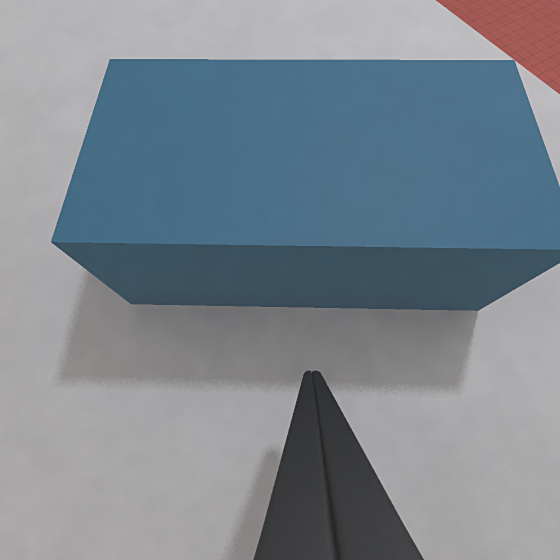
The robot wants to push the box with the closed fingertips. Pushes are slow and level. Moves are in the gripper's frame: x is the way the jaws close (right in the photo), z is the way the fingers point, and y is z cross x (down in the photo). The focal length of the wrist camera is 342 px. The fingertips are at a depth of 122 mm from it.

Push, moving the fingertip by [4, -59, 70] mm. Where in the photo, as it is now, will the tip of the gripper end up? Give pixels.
[308, 171]

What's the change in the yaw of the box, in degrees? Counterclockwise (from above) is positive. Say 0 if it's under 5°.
0

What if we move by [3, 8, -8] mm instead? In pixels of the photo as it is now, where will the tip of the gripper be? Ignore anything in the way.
[321, 409]

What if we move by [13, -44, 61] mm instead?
[329, 208]

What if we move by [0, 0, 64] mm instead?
[300, 289]

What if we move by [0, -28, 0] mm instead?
[313, 309]
